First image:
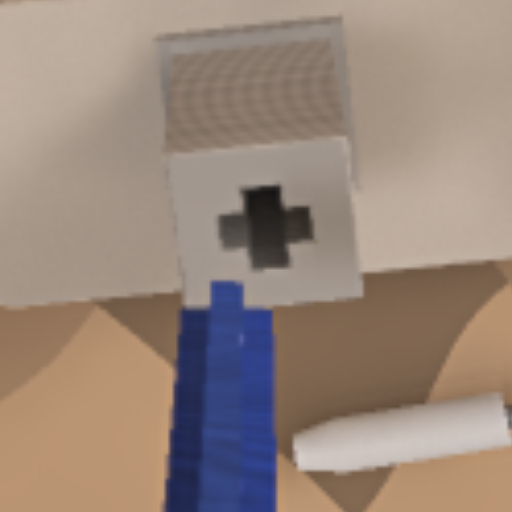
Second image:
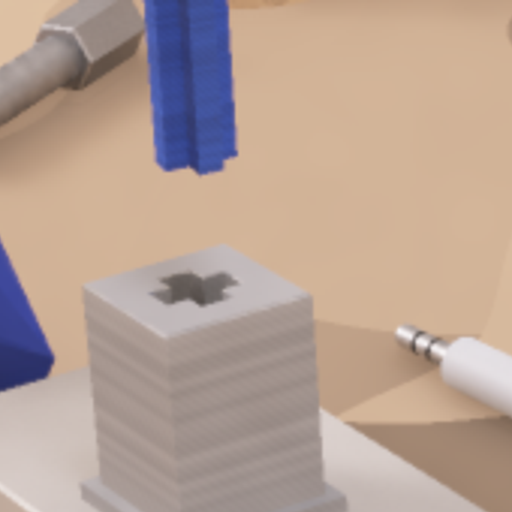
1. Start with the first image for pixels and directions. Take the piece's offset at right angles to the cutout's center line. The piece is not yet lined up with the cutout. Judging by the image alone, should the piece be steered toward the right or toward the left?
Toward the right
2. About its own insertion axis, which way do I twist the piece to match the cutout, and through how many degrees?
Counterclockwise, through 7 degrees.
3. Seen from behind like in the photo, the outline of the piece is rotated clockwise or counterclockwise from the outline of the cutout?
clockwise
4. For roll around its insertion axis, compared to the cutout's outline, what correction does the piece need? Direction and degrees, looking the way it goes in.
Counterclockwise 7°
